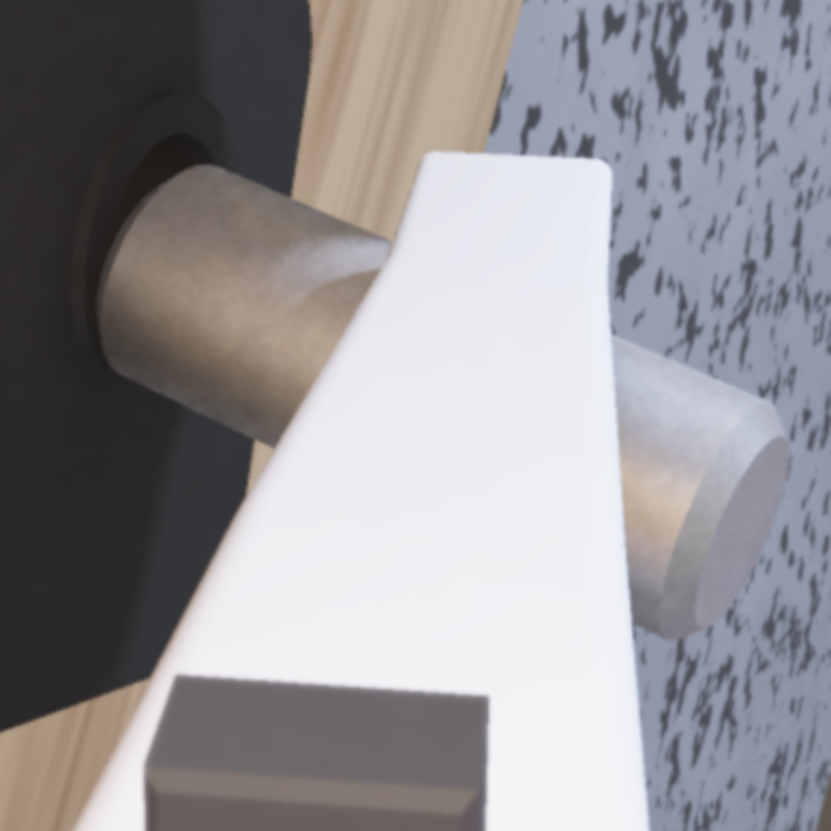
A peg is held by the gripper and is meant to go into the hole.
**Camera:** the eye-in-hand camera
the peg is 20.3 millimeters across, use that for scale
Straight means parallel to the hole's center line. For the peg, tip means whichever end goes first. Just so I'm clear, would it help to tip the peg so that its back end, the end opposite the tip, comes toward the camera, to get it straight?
No
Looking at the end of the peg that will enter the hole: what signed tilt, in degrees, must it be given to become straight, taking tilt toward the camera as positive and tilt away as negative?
2°
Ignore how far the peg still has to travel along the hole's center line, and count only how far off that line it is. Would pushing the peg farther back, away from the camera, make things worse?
No
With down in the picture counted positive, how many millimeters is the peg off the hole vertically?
1.9 mm
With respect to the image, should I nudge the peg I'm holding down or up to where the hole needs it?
up
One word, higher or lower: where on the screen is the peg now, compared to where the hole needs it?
lower
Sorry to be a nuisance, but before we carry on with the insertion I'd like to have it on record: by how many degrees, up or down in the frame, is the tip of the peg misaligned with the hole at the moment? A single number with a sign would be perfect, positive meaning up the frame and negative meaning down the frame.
+12°
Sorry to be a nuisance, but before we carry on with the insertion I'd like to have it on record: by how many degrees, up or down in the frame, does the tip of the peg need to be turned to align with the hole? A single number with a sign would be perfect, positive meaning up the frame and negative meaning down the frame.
-12°
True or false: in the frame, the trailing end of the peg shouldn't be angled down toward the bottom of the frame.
True
